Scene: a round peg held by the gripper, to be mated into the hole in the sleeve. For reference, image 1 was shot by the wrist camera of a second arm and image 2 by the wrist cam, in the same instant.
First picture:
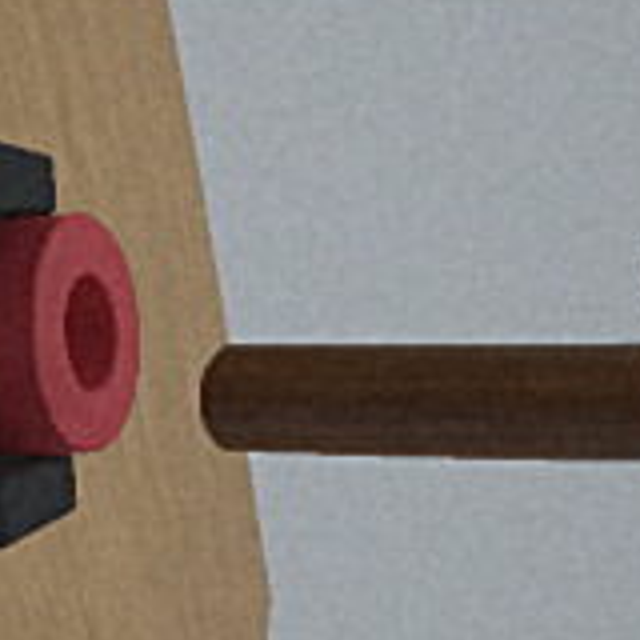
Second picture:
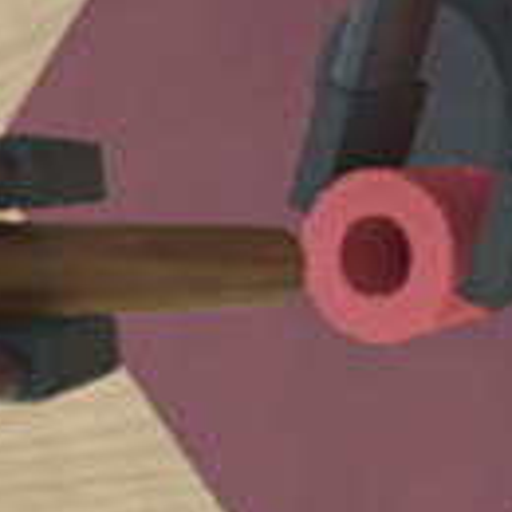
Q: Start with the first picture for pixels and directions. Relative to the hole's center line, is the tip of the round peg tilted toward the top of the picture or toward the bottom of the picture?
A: up
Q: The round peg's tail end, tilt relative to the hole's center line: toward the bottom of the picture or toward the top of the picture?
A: down
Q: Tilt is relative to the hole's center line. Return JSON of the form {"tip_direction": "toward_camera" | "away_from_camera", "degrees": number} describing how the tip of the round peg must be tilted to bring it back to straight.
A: {"tip_direction": "toward_camera", "degrees": 3}
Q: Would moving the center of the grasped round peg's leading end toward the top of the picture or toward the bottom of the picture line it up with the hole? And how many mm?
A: up, 8 mm
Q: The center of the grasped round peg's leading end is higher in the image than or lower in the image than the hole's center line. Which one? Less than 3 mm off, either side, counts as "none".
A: lower
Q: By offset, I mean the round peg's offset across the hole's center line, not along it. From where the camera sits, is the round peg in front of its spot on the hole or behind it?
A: behind
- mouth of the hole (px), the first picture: [93, 332]
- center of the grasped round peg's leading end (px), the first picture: [215, 397]
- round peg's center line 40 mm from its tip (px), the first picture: [569, 402]
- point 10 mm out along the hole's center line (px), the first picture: [174, 327]
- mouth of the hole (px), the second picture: [374, 256]
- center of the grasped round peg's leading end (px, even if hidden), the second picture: [280, 265]
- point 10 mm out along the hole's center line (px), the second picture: [341, 261]
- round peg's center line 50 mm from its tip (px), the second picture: [46, 270]
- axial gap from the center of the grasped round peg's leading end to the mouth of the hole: 13 mm
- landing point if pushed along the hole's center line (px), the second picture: [323, 259]
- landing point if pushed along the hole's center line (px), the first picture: [114, 400]
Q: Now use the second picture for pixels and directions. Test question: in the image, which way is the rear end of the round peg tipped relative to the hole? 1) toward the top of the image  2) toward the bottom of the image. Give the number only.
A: 1
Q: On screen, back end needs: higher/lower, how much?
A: Lower, 4°
